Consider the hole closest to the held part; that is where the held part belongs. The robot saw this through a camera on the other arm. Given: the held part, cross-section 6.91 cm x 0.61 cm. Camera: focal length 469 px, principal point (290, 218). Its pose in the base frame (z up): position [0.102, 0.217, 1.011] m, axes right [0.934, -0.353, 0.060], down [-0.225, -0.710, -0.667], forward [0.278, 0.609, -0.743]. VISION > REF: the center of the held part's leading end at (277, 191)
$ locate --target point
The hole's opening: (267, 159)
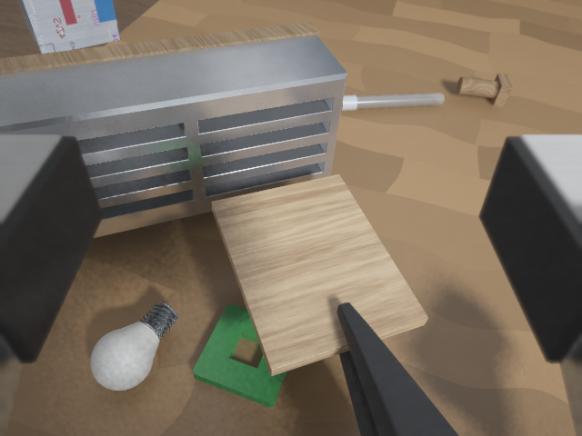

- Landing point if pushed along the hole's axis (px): (262, 160)
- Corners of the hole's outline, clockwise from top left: (202, 166), (327, 142), (325, 153), (204, 178)
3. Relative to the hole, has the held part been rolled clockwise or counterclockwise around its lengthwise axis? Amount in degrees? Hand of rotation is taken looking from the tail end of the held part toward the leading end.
0°
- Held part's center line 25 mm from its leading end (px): (294, 226)
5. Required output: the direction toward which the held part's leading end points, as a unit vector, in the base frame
[0.00, 1.00, 0.02]
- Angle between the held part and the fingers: 0°
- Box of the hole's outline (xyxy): [202, 142, 327, 178]
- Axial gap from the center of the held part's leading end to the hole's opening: 24.7 mm
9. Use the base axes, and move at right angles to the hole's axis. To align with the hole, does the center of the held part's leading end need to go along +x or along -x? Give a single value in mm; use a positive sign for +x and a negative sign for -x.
2.8
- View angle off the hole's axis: 45°
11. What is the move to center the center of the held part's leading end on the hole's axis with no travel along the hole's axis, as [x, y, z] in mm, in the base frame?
[2.8, 0.0, 0.0]
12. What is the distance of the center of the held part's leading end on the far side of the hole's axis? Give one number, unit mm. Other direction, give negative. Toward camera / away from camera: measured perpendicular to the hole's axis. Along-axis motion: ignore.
-1.0
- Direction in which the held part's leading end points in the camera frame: [-0.35, -0.72, 0.60]
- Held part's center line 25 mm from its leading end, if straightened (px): (294, 226)
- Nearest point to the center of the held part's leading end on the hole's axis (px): (282, 190)
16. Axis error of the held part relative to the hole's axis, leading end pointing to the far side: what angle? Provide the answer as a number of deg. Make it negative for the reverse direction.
-1
